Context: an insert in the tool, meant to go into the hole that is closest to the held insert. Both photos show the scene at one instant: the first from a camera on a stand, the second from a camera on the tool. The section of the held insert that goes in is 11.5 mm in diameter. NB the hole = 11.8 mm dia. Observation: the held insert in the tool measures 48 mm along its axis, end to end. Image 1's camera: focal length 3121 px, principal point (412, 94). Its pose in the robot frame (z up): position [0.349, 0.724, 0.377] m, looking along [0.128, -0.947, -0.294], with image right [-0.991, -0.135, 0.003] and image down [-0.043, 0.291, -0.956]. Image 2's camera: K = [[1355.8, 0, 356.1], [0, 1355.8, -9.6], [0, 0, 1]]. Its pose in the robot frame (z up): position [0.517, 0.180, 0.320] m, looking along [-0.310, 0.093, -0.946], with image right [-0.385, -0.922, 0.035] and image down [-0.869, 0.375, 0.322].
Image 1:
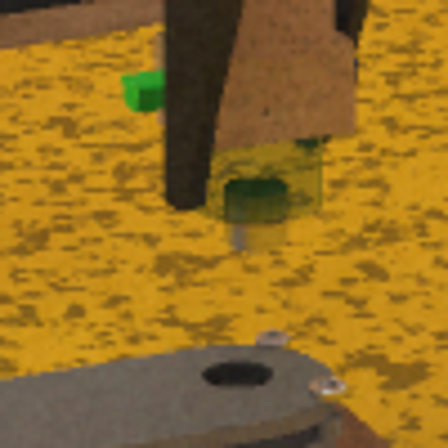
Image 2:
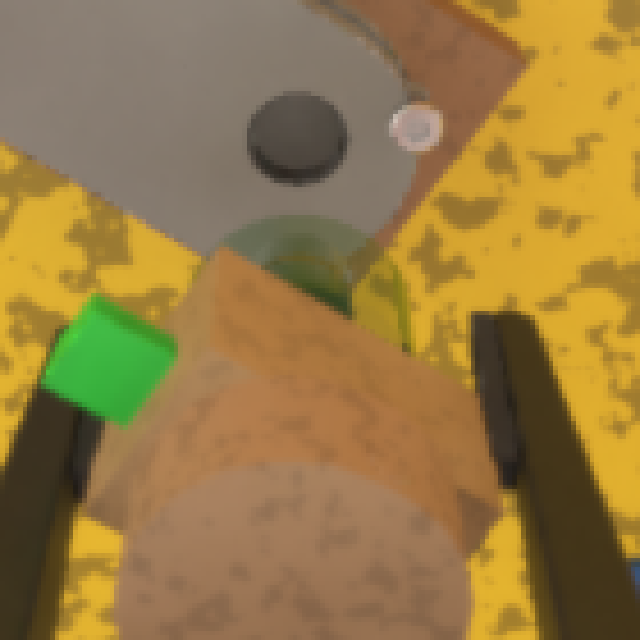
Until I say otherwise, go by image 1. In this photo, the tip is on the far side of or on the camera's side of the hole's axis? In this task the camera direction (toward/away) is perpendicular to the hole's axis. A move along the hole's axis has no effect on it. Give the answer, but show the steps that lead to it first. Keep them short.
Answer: Image 1: tip at (256, 242), hole at (237, 374)
Image 2: tip at (297, 278), hole at (297, 140)
Let g be the gap along the axis, d the offset away from image 1's camera, and s the offset to the right in image 1
s ≈ 3.8 mm
In image 1 it looks 23.3 mm out along the axis: 0.93 g + 0.38 d = 23.3
In image 2 it looks 0.2 mm across the axis (right is positive): 0.82 d + 0.57 s = 0.2
Solving: g = 26.0 mm, d = -2.4 mm
Answer: Camera's side
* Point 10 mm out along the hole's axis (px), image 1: (236, 322)
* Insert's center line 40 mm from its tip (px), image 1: (254, 24)
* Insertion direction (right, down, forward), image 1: [0.00, 0.96, 0.29]
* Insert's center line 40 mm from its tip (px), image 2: (295, 533)
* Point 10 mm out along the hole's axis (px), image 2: (297, 175)
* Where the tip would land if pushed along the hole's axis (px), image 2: (298, 171)
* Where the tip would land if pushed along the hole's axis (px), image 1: (258, 379)
